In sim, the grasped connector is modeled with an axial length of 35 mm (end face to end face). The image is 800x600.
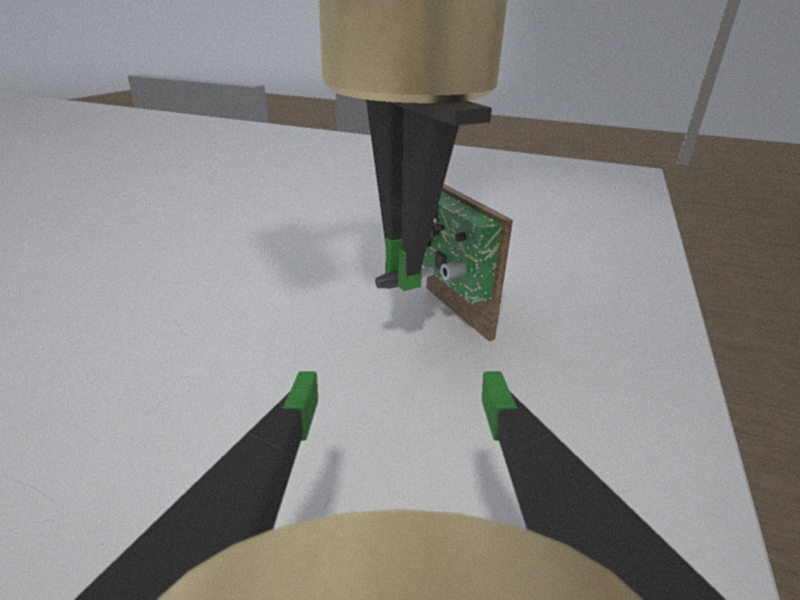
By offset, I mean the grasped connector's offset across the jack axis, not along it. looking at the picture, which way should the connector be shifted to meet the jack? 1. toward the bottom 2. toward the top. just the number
1

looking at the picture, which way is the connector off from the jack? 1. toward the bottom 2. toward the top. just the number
2

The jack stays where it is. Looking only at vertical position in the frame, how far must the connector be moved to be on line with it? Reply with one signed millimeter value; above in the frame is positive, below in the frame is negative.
-3 mm
